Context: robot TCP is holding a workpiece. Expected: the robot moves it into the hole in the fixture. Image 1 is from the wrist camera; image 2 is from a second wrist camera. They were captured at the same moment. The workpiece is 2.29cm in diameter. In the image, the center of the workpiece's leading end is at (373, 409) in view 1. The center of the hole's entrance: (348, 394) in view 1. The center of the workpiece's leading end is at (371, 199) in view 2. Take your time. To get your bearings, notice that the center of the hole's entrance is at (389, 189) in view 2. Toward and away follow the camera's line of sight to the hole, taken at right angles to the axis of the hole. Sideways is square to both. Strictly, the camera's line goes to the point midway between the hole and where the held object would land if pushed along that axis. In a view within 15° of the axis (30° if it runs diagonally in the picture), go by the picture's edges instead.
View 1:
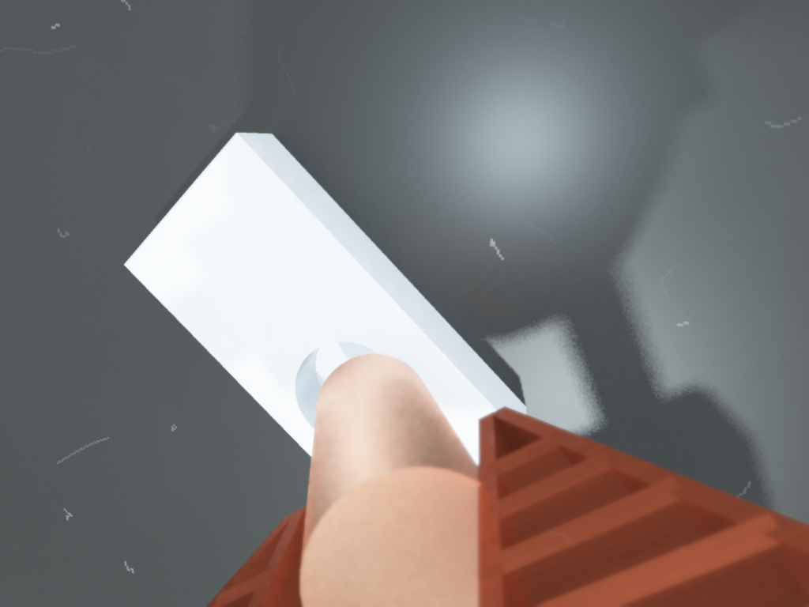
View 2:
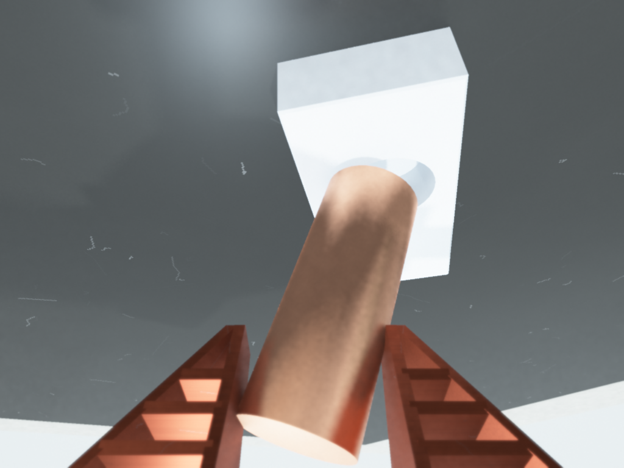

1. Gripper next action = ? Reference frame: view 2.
Tilt the workpiece's tail end 20° right and 6° farther from the camera, pivoting on its tip. Shift the workpiece 4.9 mm right and 5.0 mm farther from the camera. Then guide it straight in.
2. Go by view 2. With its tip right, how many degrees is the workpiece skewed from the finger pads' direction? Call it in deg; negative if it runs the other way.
18
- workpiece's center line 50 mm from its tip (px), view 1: (404, 535)
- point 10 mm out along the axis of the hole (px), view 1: (333, 416)
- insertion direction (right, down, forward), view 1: [0.18, -0.26, 0.95]
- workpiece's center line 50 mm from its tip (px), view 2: (309, 395)
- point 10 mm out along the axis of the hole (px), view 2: (395, 220)
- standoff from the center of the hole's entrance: 5.8 mm
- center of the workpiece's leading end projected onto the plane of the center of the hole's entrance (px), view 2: (368, 181)
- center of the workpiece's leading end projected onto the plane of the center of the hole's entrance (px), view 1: (380, 397)
